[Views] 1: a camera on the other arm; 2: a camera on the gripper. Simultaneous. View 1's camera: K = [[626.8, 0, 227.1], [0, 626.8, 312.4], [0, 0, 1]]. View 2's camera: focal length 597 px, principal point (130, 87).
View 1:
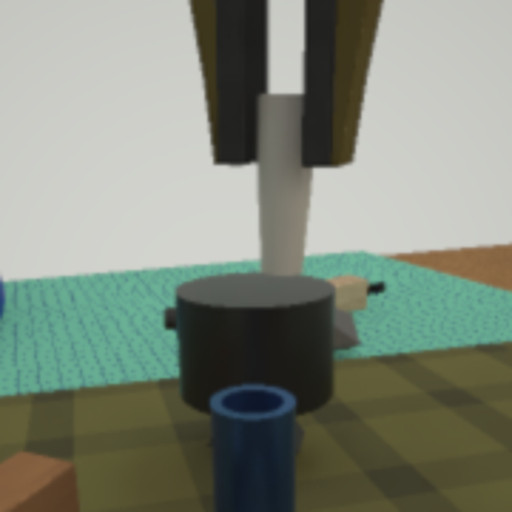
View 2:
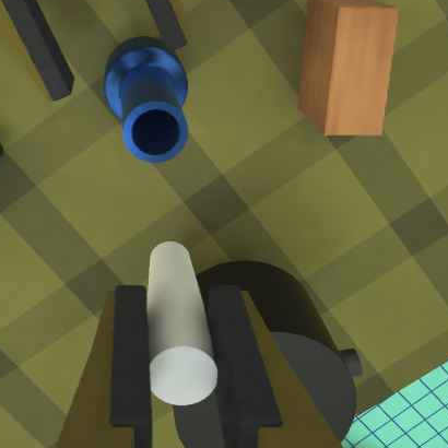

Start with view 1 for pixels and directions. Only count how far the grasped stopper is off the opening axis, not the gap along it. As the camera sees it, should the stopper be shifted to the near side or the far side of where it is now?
the near side
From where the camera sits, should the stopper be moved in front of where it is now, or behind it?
in front
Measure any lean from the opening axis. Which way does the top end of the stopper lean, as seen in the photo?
Right
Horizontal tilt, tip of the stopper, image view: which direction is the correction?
Right
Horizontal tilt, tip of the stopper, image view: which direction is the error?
Left
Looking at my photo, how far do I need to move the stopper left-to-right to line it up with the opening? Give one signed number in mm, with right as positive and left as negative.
-6.3 mm
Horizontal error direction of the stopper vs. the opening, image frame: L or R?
R
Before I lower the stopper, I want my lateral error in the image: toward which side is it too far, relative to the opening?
The right.
